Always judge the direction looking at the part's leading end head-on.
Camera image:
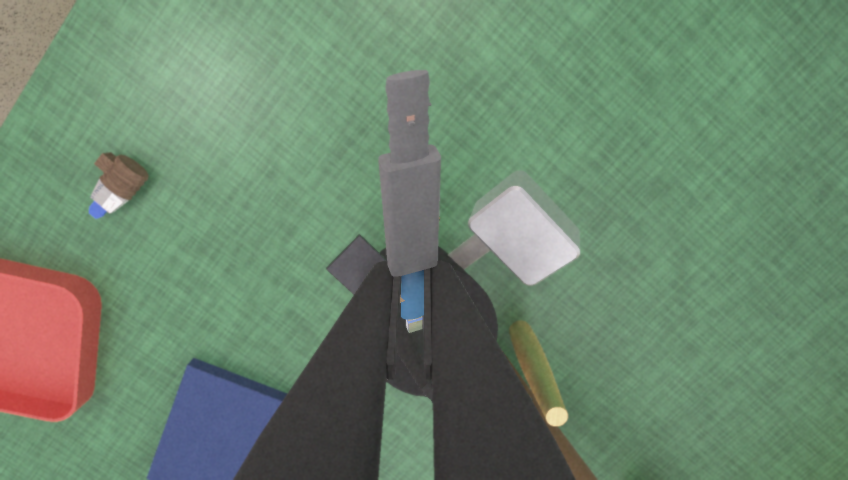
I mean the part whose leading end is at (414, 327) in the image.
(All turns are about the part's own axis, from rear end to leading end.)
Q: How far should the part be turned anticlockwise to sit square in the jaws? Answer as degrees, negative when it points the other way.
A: 19
